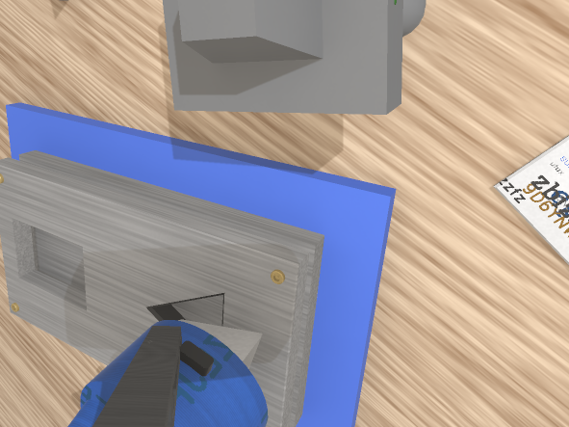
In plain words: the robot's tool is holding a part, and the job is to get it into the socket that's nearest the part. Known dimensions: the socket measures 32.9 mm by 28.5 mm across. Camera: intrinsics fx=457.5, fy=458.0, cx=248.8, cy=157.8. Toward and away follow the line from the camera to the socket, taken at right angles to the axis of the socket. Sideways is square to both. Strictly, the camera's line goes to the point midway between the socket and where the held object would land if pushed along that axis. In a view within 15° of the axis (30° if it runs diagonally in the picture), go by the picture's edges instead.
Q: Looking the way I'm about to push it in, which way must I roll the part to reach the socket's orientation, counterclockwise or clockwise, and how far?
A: Counterclockwise, 14.4°.

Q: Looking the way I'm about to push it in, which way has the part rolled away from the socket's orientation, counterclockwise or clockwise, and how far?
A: Clockwise, 14.4°.

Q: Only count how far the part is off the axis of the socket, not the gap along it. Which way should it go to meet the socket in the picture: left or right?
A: Left

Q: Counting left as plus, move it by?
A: 11 mm

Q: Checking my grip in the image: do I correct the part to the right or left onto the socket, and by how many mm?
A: Left, 11 mm

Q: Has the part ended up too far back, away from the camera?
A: No

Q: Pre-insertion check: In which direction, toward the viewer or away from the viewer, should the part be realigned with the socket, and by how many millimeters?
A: Away from the viewer, 9 mm

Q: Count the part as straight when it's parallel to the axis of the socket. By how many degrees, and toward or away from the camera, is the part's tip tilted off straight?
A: 2.8 degrees, toward the camera.

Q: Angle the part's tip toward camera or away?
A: away
